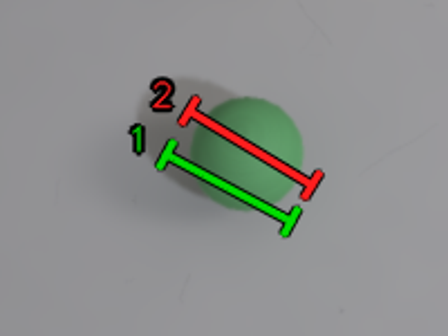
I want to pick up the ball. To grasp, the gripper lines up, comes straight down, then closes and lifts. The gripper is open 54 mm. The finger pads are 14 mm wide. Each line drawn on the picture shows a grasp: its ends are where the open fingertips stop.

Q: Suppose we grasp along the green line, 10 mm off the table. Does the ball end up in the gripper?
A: Yes
